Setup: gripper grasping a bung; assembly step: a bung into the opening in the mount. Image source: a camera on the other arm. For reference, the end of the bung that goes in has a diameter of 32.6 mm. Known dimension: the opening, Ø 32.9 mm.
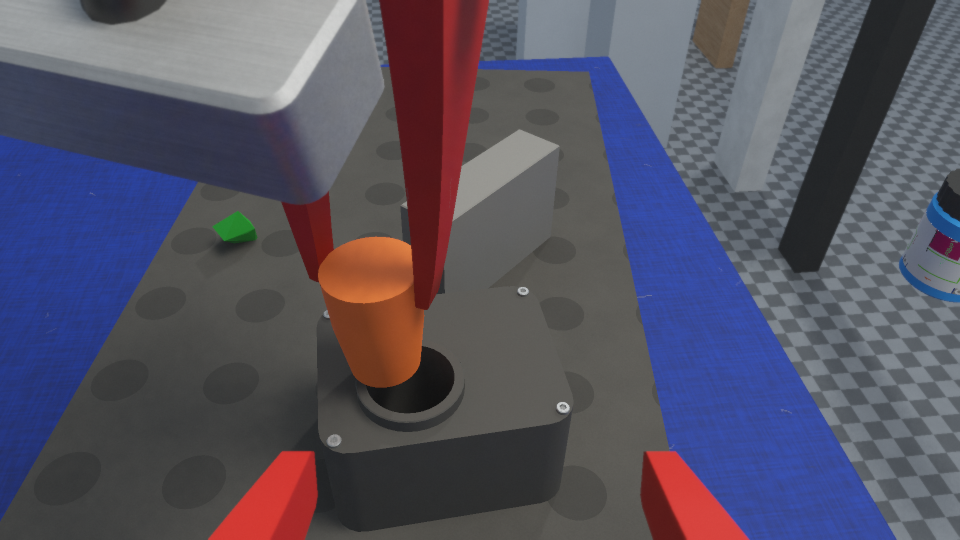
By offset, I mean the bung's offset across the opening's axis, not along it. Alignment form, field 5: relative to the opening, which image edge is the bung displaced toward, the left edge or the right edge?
Left edge
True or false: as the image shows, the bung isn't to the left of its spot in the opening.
False
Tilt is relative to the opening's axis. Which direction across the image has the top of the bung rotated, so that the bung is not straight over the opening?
Left
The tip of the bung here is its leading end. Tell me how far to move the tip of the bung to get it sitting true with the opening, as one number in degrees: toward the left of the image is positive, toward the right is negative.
2.2°
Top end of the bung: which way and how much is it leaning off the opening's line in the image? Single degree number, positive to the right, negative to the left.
-2.2°
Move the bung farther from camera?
No
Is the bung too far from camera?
Yes
